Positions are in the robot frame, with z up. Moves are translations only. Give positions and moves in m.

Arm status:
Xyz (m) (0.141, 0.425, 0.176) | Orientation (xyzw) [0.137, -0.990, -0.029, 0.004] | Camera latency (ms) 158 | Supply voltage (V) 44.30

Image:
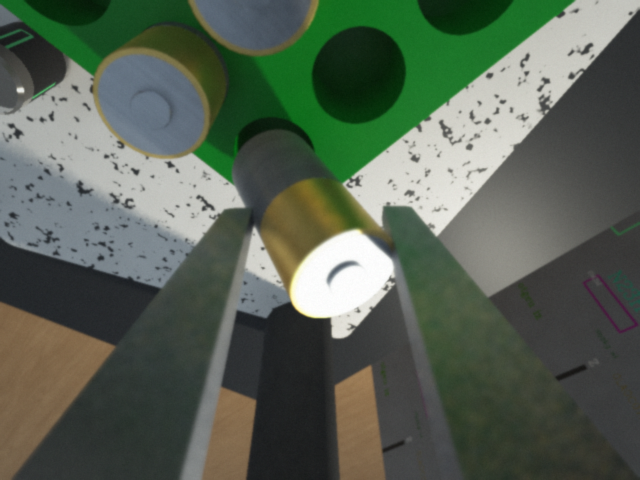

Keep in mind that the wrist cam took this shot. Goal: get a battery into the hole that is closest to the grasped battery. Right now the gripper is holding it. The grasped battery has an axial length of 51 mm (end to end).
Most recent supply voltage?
44.30 V
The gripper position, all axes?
(0.141, 0.425, 0.176)
